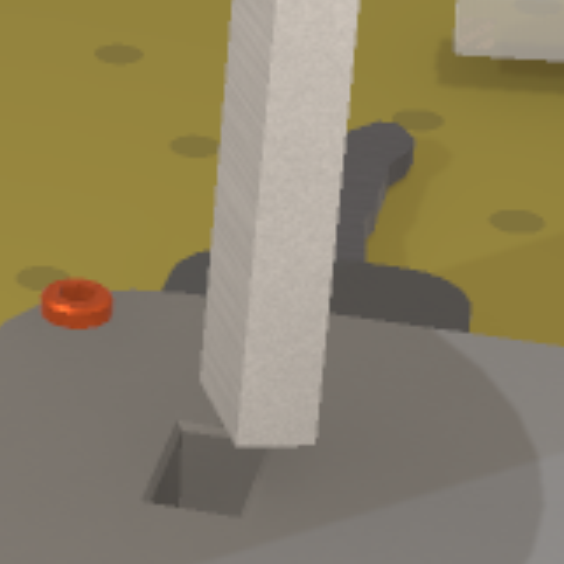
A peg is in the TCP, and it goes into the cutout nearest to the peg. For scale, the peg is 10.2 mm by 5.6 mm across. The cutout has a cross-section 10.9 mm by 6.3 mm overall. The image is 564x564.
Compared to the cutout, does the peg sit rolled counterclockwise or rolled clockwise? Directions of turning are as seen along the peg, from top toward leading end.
Counterclockwise
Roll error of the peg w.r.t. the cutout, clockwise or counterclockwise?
Counterclockwise
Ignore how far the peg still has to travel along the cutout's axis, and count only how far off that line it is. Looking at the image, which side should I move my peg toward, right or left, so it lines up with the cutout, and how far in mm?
Left, 3.1 mm
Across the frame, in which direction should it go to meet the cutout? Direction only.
left
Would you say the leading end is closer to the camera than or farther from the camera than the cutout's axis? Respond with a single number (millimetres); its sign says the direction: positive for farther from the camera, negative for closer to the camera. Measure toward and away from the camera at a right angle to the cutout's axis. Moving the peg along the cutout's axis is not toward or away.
+2.3
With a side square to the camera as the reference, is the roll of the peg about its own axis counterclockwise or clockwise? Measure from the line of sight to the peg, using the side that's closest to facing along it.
Counterclockwise
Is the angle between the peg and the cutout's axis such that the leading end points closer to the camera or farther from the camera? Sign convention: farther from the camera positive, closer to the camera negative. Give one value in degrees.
-3
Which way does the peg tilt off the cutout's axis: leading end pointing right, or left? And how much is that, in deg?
Left, 2 degrees
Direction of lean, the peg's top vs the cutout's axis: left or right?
Right
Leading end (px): x=256, y=412
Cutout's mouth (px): x=209, y=468
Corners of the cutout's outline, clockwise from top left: x=182, y=424, x=269, y=438, x=238, y=513, x=149, y=498
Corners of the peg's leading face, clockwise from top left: x=199, y=381, x=276, y=379, x=315, y=445, x=236, y=446
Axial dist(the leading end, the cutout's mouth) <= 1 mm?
No
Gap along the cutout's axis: 3.5 mm
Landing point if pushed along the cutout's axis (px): x=254, y=454
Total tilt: 4 degrees
